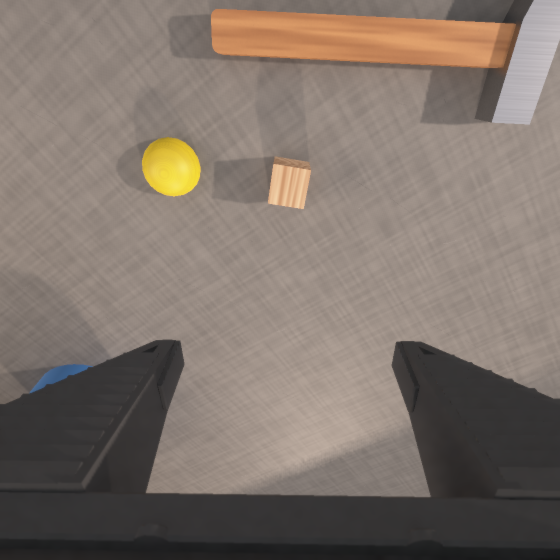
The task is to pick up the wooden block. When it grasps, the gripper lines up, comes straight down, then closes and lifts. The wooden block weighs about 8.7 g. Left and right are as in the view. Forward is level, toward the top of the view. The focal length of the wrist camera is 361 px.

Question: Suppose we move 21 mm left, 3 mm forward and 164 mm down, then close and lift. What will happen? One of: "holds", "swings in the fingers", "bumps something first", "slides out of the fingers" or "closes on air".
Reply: bumps something first

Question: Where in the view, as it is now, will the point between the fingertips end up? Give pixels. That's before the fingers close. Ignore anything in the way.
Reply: (256, 180)

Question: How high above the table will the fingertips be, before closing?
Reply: 16 mm
